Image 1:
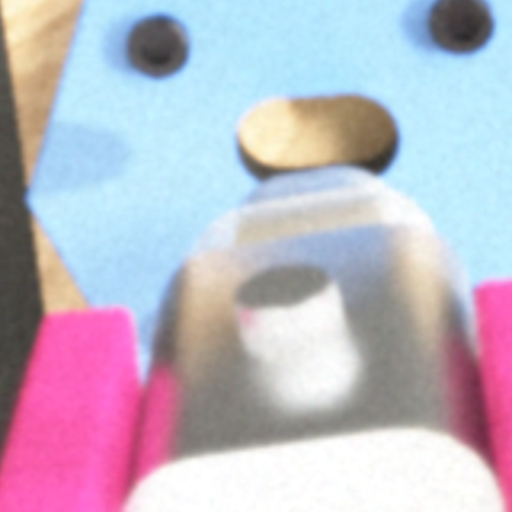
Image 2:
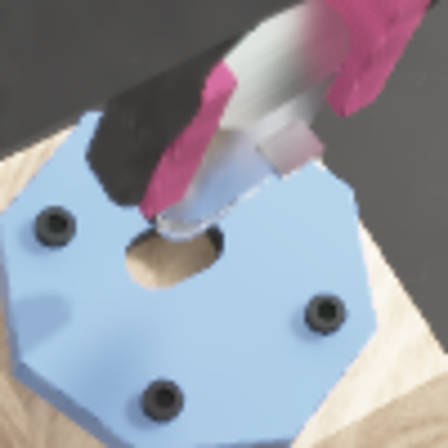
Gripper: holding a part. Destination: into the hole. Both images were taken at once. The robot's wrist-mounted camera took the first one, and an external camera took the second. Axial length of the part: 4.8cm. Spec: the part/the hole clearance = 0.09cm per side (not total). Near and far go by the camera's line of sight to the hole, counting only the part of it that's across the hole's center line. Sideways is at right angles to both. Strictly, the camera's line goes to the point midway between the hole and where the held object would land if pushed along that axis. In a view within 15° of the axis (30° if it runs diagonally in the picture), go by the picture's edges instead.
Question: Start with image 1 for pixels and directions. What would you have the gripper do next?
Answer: Roll the part 6° clockwise, as seen from its tail end. Then slide it straight in.
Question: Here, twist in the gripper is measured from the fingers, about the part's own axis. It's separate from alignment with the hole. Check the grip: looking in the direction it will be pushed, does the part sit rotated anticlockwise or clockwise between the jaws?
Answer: It sits rotated anticlockwise between the jaws.
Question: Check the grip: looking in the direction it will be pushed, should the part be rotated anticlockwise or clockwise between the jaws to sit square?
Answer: It should be rotated clockwise between the jaws.
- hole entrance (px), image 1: (317, 141)
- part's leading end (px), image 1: (314, 200)
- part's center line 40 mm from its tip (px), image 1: (309, 461)
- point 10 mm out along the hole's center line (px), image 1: (317, 187)
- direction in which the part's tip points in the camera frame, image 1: [0.10, -0.29, 0.95]
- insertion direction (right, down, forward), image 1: [0.10, -0.28, 0.95]
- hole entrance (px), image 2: (174, 250)
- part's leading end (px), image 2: (191, 214)
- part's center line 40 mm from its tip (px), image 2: (254, 87)
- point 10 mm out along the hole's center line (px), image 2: (188, 221)
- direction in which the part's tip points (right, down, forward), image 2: [-0.28, 0.45, 0.85]
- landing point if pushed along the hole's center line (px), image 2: (173, 250)
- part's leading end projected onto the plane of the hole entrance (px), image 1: (315, 141)
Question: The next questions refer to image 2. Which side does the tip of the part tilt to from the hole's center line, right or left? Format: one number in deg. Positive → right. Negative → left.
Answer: 0
